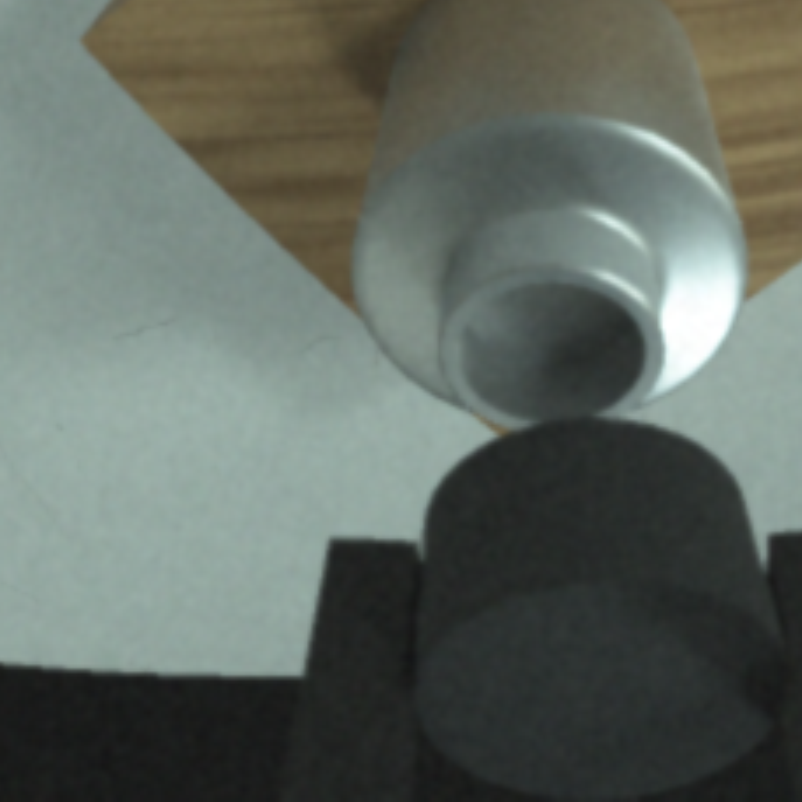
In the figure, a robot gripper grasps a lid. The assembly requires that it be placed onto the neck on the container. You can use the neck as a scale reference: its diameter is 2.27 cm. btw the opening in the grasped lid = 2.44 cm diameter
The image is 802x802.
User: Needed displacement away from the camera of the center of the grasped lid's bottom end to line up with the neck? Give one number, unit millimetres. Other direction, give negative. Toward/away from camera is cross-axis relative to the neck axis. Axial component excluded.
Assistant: -5.0
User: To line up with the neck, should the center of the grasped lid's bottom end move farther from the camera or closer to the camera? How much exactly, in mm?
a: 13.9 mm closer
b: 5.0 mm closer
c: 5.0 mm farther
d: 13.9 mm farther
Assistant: b
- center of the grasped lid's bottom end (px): [586, 532]
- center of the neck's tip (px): [552, 355]
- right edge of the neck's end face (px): [662, 351]
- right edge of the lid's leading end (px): [746, 519]
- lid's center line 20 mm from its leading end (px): [603, 692]
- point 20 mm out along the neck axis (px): [555, 487]
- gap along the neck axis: 21.1 mm
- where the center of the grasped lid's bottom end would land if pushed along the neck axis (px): [577, 392]
